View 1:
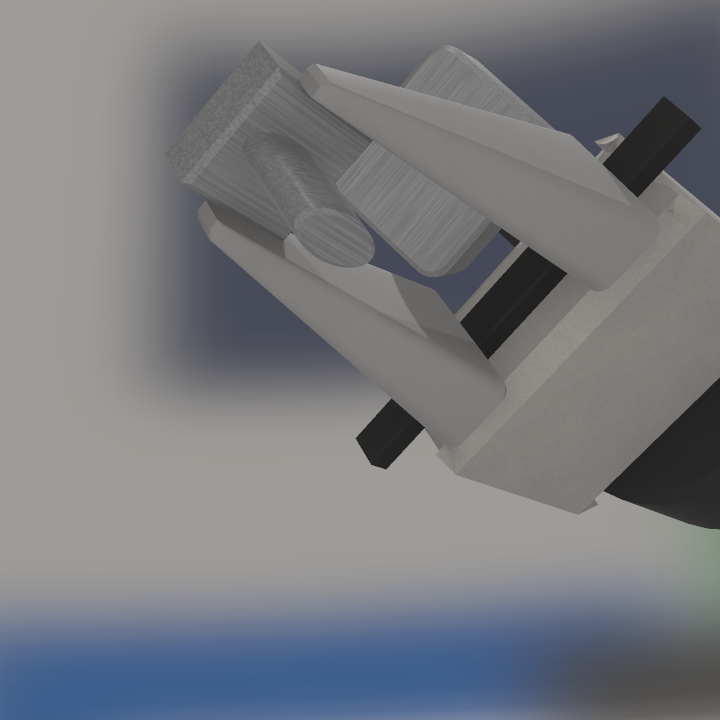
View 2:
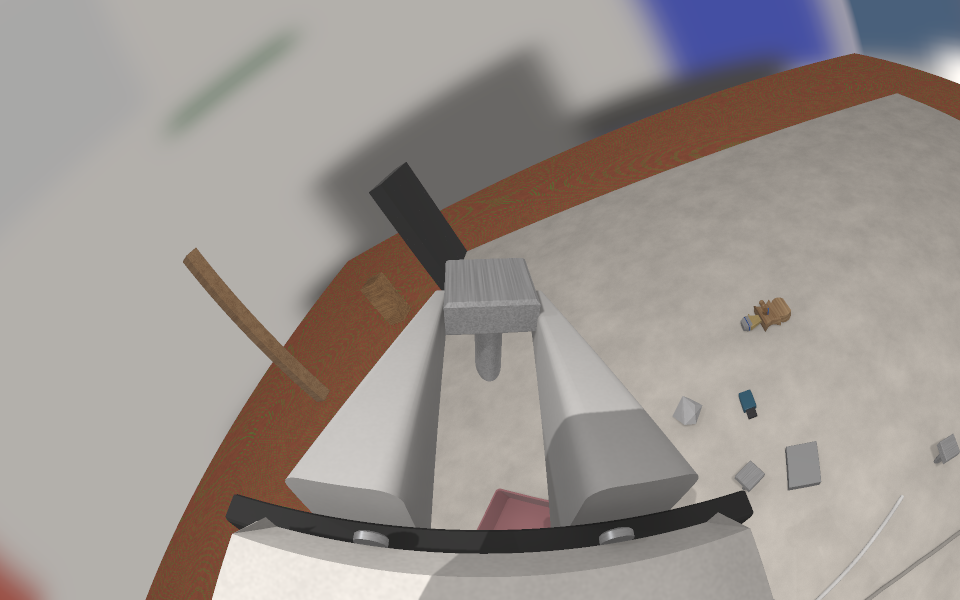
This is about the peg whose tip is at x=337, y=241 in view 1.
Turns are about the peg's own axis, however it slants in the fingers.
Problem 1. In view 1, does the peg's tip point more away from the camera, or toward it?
toward

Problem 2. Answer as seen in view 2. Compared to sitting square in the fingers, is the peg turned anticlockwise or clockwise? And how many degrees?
anticlockwise, 4 degrees
